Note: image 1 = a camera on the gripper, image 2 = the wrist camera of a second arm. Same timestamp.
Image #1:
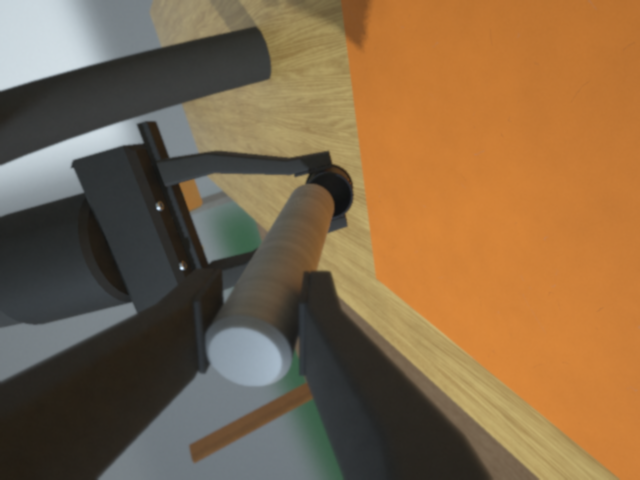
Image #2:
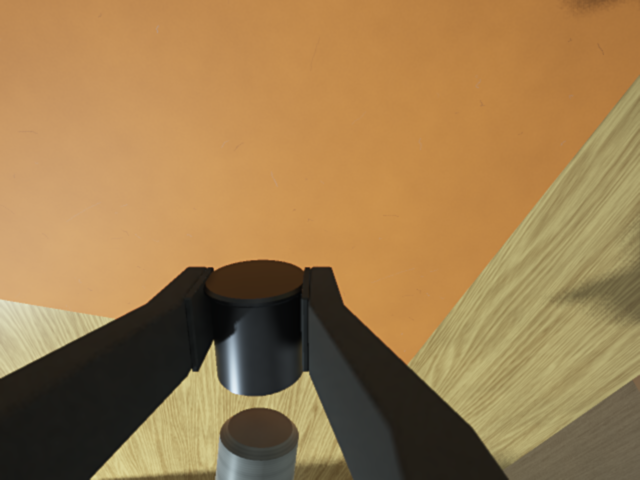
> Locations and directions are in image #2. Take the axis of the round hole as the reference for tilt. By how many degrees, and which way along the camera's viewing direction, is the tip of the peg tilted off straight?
7.6° away from the camera
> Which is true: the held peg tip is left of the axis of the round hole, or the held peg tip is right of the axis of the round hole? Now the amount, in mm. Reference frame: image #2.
1.0 mm left
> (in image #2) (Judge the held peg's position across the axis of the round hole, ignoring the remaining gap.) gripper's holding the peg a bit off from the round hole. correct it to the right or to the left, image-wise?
to the right
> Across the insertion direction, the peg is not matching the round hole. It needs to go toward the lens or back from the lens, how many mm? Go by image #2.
Back from the lens, 8.5 mm.
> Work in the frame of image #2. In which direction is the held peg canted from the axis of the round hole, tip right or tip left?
Right
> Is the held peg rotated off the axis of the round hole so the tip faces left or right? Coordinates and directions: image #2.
Right
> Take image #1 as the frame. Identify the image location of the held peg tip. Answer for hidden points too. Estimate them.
(311, 204)
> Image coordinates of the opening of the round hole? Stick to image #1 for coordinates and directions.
(329, 196)
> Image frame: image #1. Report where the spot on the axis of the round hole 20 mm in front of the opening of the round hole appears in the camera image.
(329, 203)
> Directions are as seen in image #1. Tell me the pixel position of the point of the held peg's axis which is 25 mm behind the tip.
(302, 225)
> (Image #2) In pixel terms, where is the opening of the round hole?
(261, 368)
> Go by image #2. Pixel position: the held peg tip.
(260, 426)
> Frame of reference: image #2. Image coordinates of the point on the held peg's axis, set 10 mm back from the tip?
(257, 458)
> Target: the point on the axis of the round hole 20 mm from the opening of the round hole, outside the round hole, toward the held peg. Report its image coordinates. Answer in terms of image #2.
(264, 425)
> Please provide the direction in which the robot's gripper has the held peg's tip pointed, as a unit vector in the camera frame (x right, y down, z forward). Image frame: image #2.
[0.12, -0.98, -0.16]
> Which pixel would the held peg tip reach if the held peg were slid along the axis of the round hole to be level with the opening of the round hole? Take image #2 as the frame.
(258, 388)
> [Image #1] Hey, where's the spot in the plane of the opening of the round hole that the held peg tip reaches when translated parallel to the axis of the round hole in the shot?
(312, 199)
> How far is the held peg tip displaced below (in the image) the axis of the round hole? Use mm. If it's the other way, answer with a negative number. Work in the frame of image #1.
+1.8
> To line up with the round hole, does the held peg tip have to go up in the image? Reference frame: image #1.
Yes
